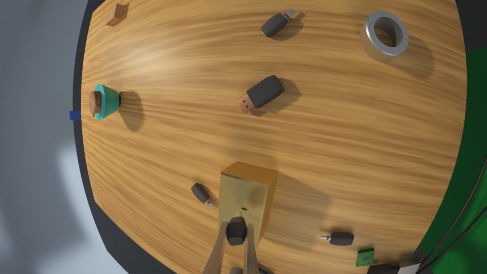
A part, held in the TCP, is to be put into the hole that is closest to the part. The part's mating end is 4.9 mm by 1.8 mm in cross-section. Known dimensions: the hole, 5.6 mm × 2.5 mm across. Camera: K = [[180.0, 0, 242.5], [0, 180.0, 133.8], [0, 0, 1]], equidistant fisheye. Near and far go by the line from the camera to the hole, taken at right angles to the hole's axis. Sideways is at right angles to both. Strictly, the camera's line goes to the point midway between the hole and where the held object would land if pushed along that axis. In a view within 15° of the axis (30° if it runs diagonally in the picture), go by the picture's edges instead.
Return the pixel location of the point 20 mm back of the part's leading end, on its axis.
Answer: x=237, y=228
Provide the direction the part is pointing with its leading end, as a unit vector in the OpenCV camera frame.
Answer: [0.05, -0.20, 0.98]
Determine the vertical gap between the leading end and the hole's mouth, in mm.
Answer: 4.3
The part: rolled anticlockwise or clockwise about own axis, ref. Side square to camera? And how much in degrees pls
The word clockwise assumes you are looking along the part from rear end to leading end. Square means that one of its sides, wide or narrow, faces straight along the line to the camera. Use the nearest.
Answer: Hard to tell from this view: probably between 18° clockwise and 33° anticlockwise. A closer look or another angle would help.
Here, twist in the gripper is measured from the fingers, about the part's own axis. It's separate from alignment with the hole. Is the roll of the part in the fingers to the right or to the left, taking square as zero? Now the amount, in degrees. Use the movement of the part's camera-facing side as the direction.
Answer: Hard to tell from this view: somewhere between 54° left and 3° left. A closer look or another angle would help.
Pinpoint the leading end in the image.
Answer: x=238, y=212
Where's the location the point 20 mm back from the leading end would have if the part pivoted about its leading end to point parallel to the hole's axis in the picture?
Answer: x=227, y=226
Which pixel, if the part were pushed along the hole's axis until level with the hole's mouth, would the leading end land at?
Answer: x=241, y=209
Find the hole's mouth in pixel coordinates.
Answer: x=244, y=209
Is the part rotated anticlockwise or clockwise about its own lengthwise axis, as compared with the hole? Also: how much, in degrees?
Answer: Can't tell exactly from this view: somewhere between 10° anticlockwise and 61° anticlockwise. A closer look or another angle would help.
